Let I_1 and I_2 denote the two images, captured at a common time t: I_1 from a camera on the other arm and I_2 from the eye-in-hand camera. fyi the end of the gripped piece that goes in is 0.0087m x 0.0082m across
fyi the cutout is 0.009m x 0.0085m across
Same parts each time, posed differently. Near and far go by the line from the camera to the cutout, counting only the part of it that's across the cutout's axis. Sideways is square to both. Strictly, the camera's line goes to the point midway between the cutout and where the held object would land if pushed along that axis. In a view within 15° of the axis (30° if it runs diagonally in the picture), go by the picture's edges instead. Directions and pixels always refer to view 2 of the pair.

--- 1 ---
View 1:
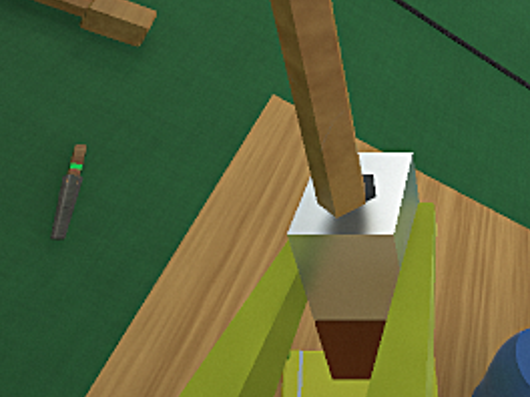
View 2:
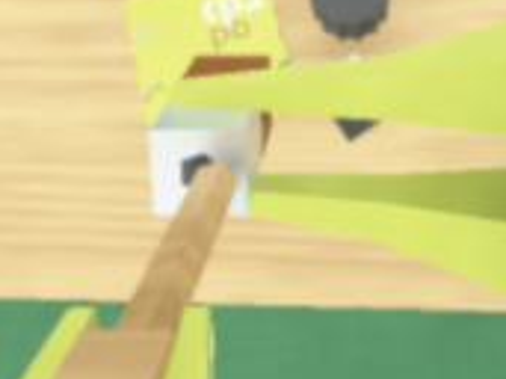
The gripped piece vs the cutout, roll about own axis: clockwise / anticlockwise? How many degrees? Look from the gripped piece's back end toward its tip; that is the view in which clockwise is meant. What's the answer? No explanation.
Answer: 0 degrees
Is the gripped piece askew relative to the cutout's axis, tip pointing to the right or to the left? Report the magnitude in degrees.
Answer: Right, 2 degrees
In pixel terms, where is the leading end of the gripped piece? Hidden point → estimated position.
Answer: (217, 180)
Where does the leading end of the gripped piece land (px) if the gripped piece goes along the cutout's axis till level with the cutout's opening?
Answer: (219, 174)

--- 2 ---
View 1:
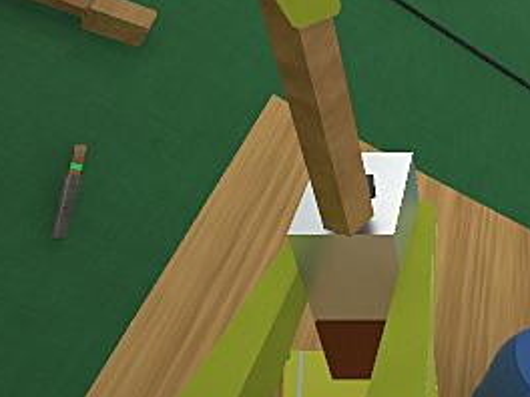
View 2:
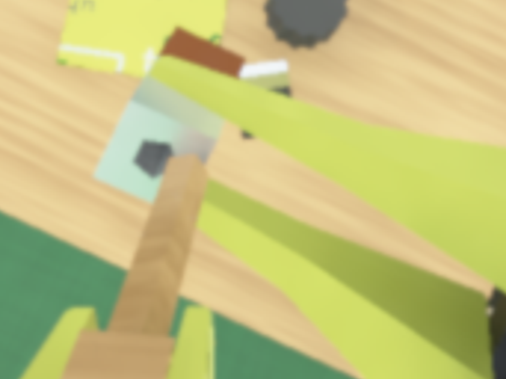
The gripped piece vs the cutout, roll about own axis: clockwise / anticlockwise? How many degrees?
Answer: Anticlockwise, 19 degrees
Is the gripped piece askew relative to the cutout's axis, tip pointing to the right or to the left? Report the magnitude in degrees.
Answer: Left, 2 degrees
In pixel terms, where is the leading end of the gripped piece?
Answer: (186, 171)
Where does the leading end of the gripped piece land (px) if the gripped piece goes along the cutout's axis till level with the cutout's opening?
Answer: (188, 168)

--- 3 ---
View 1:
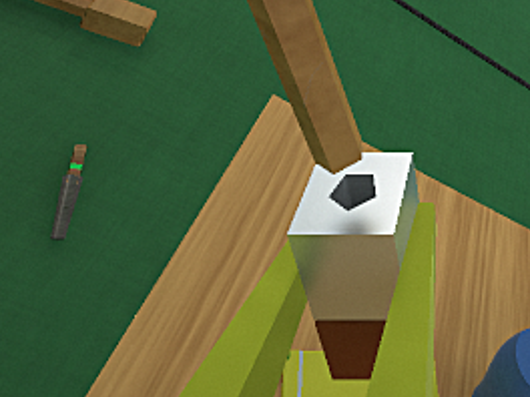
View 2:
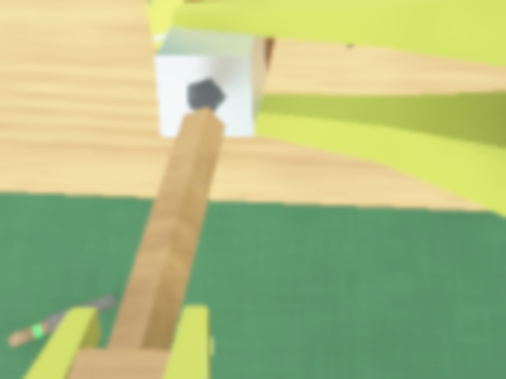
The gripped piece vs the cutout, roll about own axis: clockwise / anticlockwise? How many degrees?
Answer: Clockwise, 1 degree
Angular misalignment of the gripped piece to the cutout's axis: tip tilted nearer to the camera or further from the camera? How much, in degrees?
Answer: Nearer, 7 degrees
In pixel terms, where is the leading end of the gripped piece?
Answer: (203, 125)
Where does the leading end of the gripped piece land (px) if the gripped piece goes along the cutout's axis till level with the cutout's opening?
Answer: (212, 98)
